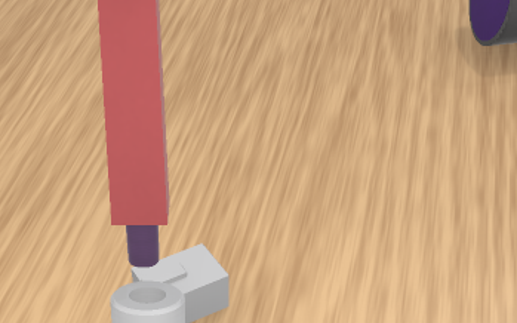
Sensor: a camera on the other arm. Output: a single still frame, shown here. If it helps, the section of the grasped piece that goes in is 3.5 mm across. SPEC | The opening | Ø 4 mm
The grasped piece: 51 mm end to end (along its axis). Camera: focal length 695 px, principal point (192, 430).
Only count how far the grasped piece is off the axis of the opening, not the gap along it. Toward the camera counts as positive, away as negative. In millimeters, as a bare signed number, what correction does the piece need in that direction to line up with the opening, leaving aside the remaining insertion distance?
6
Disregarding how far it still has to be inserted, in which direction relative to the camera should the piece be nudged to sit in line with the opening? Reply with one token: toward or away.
toward
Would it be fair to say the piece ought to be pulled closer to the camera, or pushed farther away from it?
pulled
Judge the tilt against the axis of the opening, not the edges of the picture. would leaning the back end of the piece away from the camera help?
yes
